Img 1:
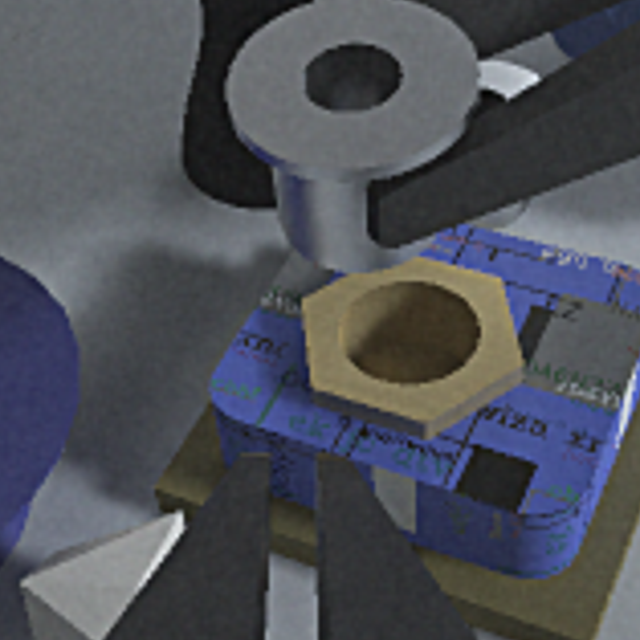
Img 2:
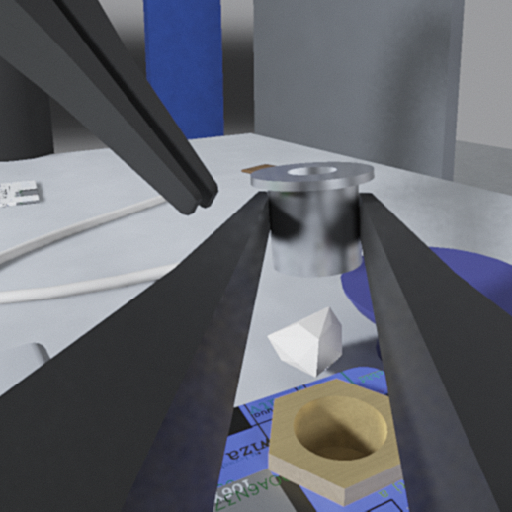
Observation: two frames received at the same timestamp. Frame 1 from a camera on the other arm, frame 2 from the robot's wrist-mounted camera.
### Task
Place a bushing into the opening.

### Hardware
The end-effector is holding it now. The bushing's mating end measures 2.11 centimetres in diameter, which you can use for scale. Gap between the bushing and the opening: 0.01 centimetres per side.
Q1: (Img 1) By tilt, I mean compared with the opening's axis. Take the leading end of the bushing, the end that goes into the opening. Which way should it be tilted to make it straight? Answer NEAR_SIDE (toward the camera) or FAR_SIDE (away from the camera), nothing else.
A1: NEAR_SIDE
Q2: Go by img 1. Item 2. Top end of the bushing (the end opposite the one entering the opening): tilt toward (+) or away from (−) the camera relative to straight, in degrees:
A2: 5.7°
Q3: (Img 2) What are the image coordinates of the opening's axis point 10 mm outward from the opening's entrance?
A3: [340, 386]
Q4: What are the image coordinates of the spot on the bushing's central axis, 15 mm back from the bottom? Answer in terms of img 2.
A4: [313, 199]
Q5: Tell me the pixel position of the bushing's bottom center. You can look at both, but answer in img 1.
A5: [362, 208]
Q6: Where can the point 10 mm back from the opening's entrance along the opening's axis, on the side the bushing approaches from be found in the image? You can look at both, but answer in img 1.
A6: [408, 284]
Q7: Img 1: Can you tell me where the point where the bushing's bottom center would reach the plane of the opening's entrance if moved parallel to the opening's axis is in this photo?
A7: [371, 387]
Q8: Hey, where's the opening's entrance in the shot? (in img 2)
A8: [339, 425]
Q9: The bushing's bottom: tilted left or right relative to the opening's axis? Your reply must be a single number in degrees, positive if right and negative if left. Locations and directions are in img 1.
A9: +1.2
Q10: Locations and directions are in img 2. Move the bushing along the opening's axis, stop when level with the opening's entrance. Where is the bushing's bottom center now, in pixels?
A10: [315, 394]
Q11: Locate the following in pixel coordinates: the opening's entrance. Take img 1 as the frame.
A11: [408, 330]
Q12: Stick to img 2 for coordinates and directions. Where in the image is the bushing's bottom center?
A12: [317, 261]
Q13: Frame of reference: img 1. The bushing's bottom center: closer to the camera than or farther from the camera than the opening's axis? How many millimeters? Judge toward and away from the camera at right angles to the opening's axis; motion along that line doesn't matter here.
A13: 11.0 mm closer
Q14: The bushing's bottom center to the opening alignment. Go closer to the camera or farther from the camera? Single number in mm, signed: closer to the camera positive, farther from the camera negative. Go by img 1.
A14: -11.0
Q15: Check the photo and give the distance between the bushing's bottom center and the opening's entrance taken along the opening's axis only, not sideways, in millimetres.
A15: 35.0
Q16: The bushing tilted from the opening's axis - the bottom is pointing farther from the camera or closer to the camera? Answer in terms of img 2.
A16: Closer
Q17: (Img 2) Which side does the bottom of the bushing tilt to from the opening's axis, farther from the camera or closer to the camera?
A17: Closer
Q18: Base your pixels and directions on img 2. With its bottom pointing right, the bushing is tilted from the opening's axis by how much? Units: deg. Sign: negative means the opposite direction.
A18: +4.1
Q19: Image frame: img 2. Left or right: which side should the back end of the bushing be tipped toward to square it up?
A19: Right
